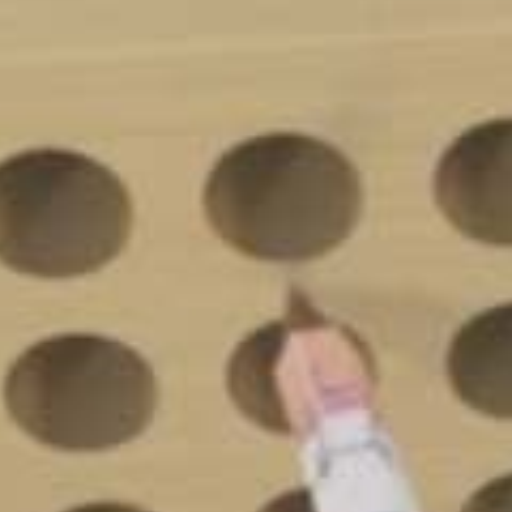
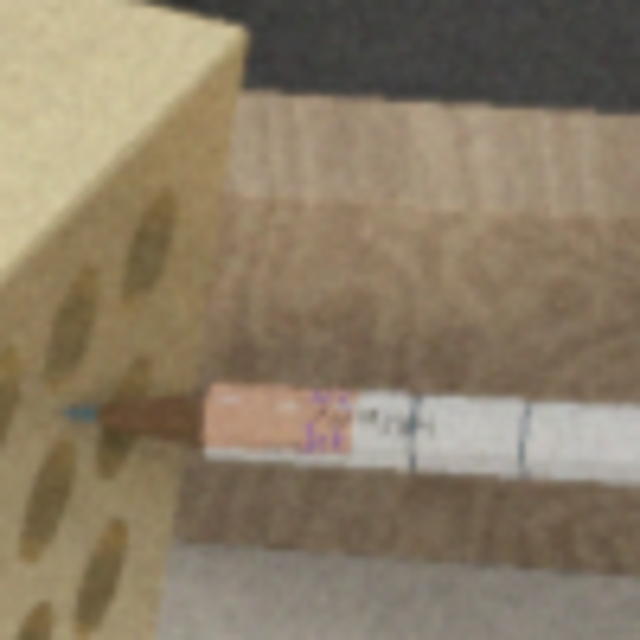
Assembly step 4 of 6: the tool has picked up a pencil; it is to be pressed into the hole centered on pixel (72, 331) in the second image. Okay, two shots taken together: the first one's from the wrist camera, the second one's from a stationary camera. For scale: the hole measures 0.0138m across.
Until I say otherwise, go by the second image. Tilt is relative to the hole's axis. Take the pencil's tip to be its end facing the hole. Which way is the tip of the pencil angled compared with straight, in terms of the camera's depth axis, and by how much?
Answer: Toward the camera, 4°

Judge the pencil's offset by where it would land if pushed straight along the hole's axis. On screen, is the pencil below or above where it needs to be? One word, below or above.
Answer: below

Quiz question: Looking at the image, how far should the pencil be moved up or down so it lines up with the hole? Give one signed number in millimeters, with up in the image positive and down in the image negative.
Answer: +8 mm

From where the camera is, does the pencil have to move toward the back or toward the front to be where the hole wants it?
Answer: front

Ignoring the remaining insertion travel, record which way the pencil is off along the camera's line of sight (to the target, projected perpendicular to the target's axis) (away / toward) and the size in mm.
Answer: Away, 4 mm

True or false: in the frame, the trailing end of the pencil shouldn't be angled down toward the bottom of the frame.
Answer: False

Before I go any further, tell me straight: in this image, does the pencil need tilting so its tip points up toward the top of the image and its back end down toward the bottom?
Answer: Yes
